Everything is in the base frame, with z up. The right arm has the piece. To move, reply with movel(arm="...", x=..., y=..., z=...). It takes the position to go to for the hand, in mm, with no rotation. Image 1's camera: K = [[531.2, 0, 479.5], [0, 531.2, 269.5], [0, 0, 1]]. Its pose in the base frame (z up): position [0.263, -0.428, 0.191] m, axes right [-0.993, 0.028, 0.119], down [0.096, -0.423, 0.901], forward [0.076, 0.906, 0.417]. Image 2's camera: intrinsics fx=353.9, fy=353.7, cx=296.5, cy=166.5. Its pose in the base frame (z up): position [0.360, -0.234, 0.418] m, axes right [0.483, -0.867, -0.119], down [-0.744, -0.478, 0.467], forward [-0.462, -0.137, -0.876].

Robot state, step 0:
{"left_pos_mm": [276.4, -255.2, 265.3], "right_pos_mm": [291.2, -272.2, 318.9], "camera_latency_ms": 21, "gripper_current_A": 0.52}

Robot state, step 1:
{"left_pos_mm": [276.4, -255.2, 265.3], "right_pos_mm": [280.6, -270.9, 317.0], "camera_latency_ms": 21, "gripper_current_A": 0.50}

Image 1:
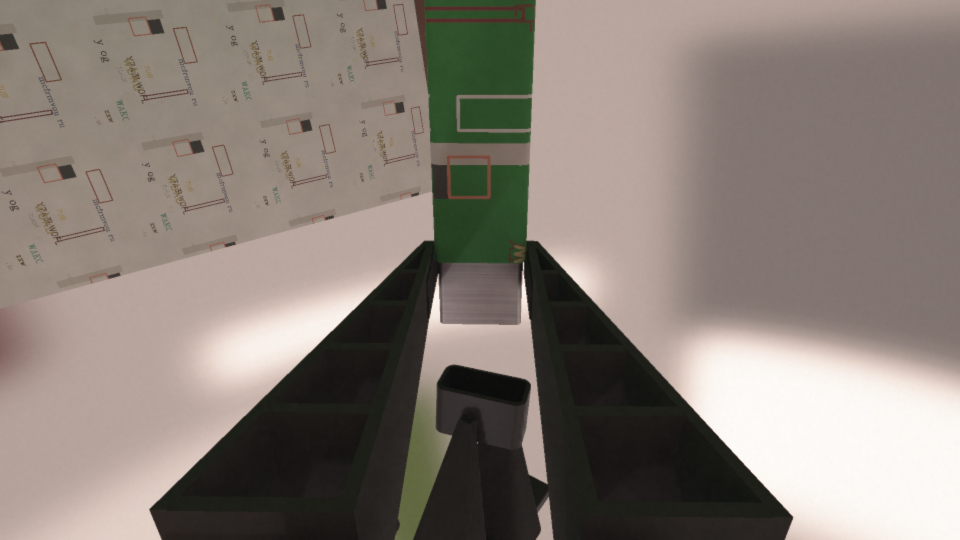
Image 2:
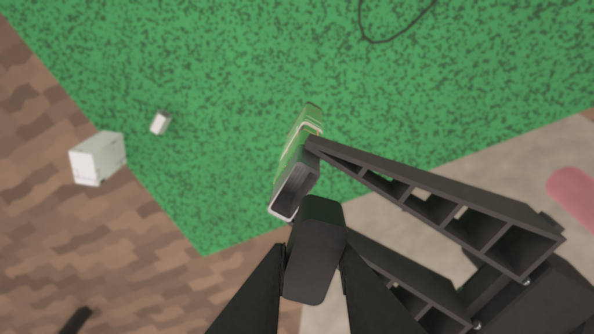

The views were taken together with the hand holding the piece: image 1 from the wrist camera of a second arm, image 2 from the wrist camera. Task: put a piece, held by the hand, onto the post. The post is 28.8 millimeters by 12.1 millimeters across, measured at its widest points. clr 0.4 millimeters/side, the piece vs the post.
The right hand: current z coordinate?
317.0 mm
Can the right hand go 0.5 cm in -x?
movel(arm="right", x=275.6, y=-270.9, z=317.0)
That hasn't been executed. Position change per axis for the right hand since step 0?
[-10.6, 1.3, -1.9]
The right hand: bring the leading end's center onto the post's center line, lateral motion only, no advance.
movel(arm="right", x=282.2, y=-259.9, z=316.8)
